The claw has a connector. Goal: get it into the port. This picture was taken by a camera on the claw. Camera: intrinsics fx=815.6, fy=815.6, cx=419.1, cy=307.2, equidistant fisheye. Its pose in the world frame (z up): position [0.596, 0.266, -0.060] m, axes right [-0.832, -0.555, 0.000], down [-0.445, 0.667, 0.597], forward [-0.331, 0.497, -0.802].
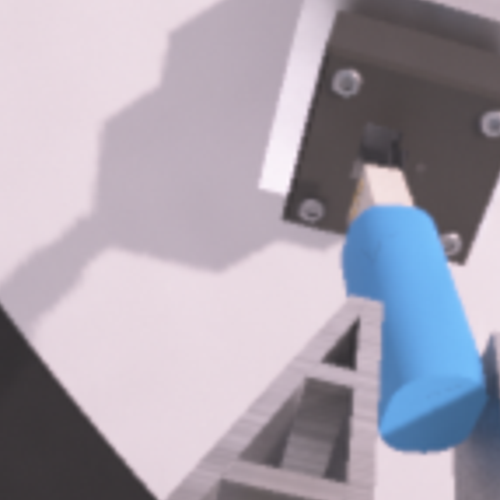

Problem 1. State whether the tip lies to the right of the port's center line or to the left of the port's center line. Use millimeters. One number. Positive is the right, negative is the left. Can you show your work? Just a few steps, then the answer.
Tip at (373, 194), port at (376, 155)
Gap along the axis ≈ 13.7 mm
Pushed straight in, it lands at (377, 160)
Its miss has a component of 0.9 px to the right
Scale that way ≈ 5.26 px/mm
Offset = 0.9 / 5.26 = 0.2 mm
Final answer: 0.2
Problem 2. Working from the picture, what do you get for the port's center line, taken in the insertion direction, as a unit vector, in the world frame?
[0.00, 0.00, -1.00]
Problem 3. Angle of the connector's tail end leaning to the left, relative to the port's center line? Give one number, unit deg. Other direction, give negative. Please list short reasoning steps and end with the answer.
Tip at (373, 194)
50 mm back along its center line: (430, 404)
If it were straight, that would be at (355, 387)
The difference has a component of 76.8 px to the right
At about 7.81 px/mm, that's 76.8 / 7.81 = 9.8 mm
Its tail end leans asin(9.8 / 50) = 11° that way, so its tip points to the left
Final answer: -11
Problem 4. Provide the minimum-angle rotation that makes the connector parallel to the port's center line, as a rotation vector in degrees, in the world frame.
[-2, 12, 0]
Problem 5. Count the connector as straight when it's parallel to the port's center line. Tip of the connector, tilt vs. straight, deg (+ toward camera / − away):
3°
